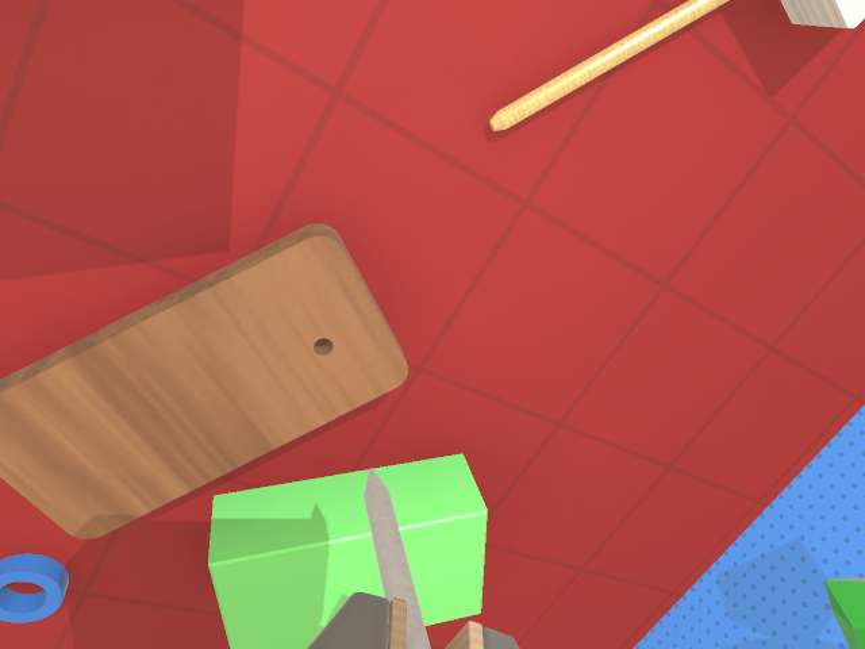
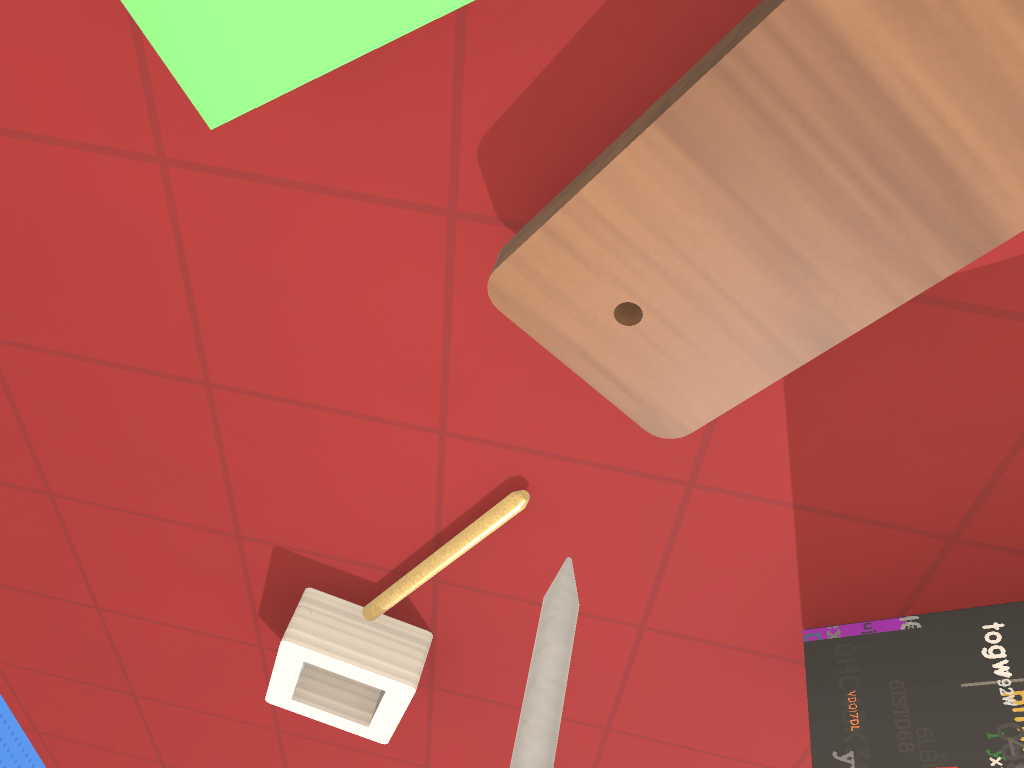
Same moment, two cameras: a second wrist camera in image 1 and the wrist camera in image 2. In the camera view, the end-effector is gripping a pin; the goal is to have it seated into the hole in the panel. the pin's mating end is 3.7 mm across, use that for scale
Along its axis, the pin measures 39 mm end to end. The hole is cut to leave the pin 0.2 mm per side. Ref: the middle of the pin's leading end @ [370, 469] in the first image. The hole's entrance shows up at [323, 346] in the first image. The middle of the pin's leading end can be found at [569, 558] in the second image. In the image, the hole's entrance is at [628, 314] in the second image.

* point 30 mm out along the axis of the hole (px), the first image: [340, 437]
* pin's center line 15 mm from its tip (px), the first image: [388, 546]
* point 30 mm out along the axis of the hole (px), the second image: [603, 463]
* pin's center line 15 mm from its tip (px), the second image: [546, 685]
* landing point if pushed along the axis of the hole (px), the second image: [611, 332]
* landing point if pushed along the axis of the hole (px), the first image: [339, 335]
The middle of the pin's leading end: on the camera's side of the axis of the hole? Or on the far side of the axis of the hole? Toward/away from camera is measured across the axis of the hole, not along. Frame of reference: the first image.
camera's side
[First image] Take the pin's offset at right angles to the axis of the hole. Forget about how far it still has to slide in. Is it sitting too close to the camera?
Yes
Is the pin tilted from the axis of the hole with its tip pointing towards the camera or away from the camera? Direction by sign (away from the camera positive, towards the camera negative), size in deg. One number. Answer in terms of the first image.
+1
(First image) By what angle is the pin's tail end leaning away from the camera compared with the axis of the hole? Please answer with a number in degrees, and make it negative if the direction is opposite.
-1
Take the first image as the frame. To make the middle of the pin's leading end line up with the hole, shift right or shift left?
left
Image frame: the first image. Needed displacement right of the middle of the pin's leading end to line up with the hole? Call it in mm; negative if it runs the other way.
-3.7
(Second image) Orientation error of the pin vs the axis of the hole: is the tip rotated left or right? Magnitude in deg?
0 deg
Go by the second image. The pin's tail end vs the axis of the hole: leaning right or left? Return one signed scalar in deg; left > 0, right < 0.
0
